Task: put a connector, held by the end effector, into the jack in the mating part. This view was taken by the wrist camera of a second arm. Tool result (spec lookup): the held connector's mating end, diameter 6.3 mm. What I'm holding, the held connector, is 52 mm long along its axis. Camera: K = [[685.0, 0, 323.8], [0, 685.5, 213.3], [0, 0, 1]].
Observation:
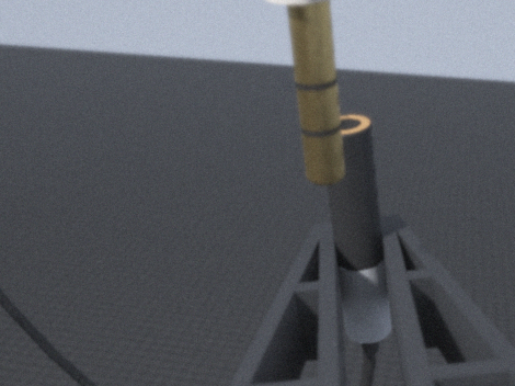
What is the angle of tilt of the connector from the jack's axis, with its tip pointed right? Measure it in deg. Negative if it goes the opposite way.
-2
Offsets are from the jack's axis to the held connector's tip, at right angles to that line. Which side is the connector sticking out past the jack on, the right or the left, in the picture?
left
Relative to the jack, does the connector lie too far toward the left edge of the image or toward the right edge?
It lies too far toward the left edge.
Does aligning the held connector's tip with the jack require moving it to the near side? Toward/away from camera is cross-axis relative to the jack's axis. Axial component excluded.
no
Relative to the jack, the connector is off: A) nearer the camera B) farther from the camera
A
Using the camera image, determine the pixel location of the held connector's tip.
[326, 179]
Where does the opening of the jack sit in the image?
[344, 124]
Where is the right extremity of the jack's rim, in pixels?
[361, 122]
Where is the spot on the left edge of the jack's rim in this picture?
[328, 126]
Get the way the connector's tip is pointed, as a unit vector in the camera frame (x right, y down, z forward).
[0.09, 0.87, 0.49]
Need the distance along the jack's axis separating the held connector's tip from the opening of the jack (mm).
0.2 mm
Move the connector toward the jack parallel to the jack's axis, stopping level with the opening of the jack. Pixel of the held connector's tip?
[326, 181]
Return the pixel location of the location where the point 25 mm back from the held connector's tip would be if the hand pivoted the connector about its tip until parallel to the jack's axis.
[305, 27]
